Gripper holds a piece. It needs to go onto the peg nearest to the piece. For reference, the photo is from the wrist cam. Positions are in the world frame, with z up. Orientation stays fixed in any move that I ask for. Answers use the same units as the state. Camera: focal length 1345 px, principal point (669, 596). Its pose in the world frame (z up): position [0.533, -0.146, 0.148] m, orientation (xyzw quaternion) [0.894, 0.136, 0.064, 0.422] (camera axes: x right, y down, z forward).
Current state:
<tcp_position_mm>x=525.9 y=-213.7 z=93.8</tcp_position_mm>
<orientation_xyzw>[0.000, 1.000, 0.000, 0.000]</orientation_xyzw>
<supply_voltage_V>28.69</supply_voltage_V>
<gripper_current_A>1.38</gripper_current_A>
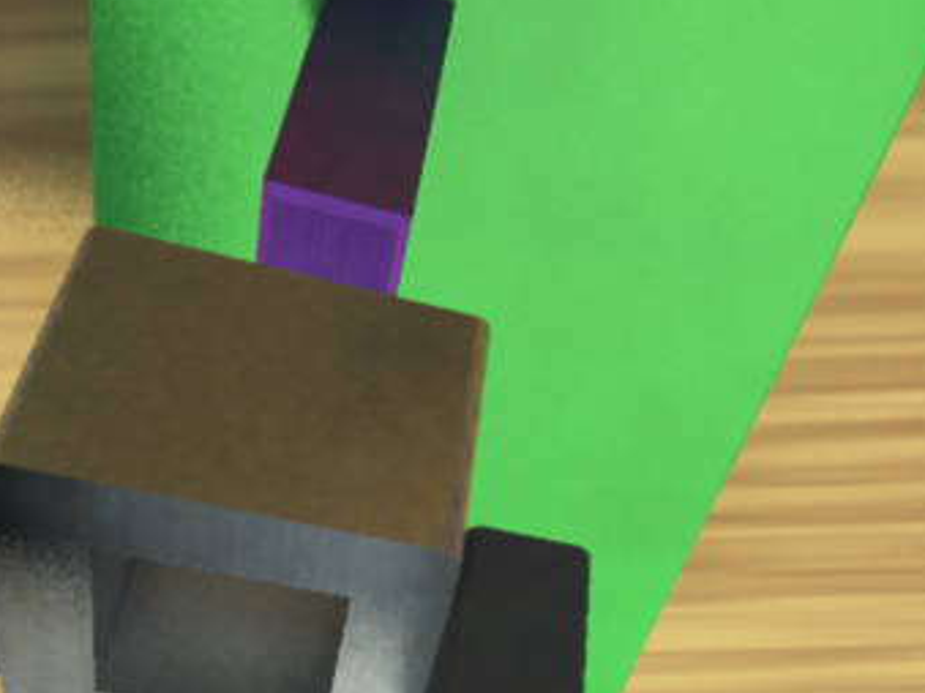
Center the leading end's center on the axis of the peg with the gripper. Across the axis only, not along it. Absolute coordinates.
x=526.4 y=-214.9 z=93.8

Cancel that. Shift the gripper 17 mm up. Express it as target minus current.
x=0.0 y=0.0 z=17.0
